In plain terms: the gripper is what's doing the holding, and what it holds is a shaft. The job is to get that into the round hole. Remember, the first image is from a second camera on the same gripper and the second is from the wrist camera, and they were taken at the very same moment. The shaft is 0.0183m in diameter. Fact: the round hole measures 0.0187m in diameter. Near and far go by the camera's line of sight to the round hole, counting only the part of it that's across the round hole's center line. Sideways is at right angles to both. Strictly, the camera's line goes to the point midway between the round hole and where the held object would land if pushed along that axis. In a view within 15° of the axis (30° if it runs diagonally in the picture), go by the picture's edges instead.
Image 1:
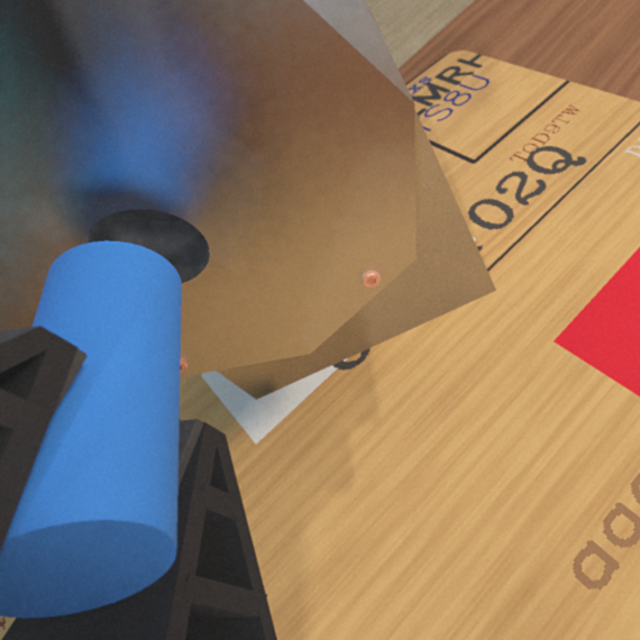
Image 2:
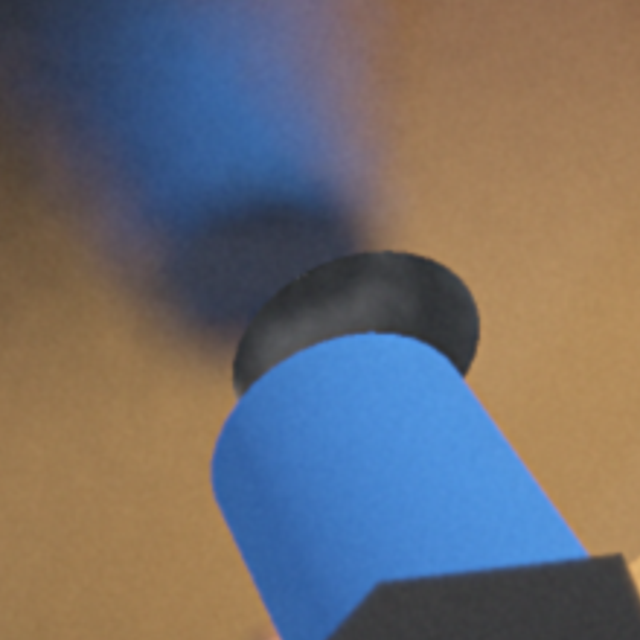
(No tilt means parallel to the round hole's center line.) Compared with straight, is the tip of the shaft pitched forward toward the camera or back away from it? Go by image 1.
The tip is pitched back away from the camera.
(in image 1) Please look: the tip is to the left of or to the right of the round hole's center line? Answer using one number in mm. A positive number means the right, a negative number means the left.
-4.0
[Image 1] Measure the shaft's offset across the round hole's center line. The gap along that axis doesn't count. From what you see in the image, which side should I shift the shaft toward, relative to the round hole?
The right
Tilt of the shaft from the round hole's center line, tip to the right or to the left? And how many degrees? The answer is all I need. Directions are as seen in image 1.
0°
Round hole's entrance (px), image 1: (151, 250)
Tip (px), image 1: (118, 285)
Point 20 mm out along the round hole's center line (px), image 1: (142, 327)
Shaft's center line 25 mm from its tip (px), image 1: (102, 390)
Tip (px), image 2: (344, 449)
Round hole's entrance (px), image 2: (359, 358)
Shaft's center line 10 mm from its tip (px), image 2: (401, 546)
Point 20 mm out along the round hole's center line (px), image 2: (456, 557)
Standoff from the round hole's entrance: 9.4 mm
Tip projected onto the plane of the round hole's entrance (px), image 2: (305, 360)
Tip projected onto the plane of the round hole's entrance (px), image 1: (123, 251)
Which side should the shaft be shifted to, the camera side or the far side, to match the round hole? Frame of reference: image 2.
The far side, 2.0 mm.
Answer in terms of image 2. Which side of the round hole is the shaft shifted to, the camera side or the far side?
The camera side, 2.0 mm.
